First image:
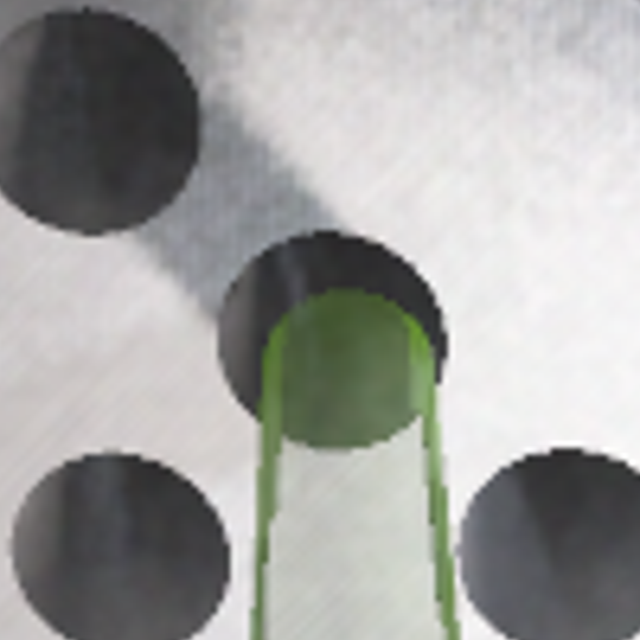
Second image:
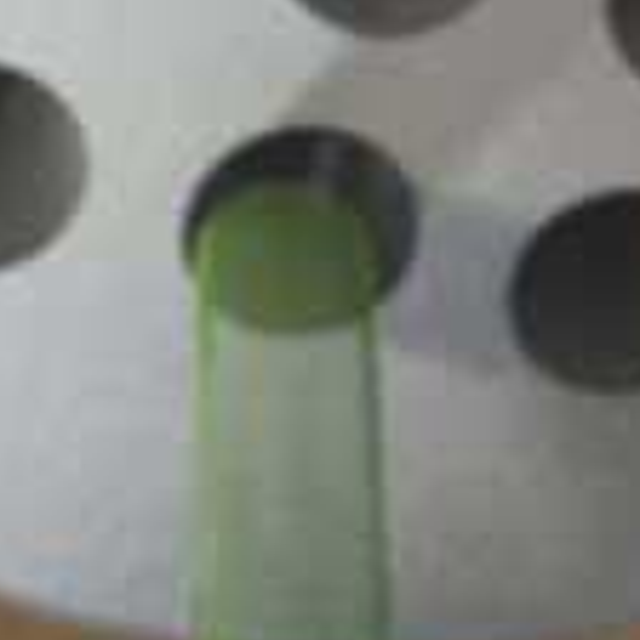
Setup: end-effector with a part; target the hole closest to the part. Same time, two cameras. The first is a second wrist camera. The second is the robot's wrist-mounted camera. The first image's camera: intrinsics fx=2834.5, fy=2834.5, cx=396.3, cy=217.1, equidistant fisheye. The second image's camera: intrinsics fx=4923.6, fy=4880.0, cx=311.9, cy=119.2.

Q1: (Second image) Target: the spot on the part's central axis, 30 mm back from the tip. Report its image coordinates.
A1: [290, 599]

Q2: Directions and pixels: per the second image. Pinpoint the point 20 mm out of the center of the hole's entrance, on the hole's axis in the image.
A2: [361, 447]

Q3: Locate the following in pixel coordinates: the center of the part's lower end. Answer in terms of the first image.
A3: [348, 362]

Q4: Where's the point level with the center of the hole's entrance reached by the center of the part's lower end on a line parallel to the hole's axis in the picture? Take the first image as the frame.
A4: [351, 350]

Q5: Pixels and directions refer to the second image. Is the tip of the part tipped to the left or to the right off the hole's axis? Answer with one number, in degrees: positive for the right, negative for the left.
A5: 7

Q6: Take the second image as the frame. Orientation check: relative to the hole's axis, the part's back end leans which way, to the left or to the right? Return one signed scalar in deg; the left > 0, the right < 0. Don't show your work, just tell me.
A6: 7

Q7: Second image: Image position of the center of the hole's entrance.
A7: [300, 231]

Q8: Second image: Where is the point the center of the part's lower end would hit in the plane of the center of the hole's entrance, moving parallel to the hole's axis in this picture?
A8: [278, 235]

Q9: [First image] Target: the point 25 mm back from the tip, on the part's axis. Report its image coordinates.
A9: [354, 608]

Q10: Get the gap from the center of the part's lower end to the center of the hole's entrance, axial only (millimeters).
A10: 1.7 mm

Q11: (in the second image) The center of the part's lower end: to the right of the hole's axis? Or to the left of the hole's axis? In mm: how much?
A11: Left, 1.0 mm

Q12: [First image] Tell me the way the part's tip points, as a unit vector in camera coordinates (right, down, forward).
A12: [-0.03, -0.34, 0.94]

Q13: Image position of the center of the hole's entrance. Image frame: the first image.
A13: [331, 342]

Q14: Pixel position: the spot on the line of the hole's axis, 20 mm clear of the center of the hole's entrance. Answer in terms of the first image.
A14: [282, 502]

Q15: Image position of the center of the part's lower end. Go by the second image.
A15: [283, 253]
